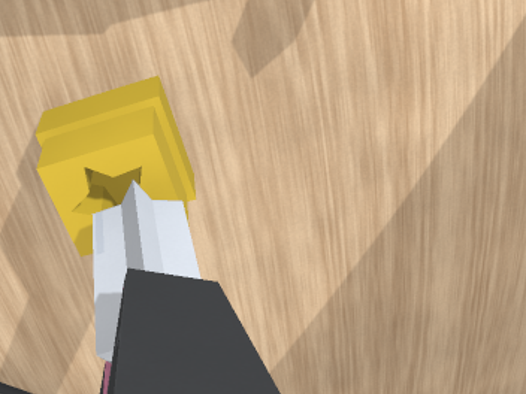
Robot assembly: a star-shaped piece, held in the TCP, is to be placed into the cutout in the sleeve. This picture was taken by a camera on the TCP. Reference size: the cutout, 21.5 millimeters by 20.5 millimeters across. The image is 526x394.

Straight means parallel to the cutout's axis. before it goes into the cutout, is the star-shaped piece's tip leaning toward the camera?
no
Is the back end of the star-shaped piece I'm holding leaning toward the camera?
Yes.
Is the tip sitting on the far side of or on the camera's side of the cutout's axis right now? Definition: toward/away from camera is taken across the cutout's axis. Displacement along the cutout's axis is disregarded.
far side
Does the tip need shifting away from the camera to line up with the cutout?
no
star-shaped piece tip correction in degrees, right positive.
5
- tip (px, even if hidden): (138, 216)
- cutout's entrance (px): (114, 199)
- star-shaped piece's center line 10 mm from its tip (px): (142, 241)
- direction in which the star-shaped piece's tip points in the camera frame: [-0.09, -0.53, 0.84]
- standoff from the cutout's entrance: 3 mm
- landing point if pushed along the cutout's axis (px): (139, 209)
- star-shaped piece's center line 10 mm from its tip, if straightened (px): (137, 242)
